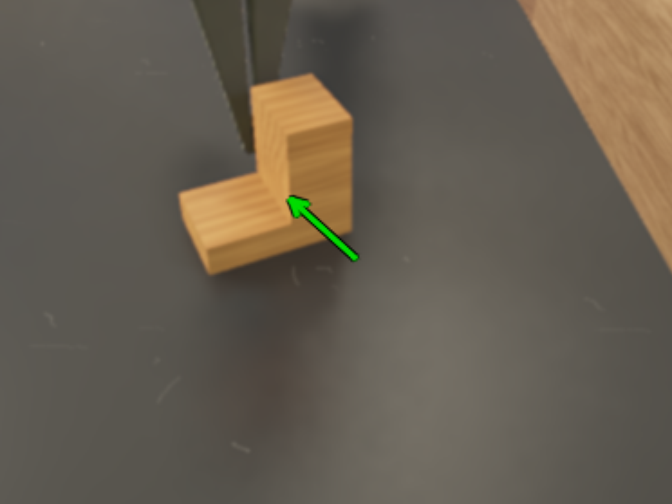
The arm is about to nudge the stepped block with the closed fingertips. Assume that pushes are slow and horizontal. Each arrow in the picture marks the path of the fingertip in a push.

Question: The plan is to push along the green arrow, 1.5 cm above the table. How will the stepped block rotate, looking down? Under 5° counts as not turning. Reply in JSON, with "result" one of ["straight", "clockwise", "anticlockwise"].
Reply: {"result": "straight"}
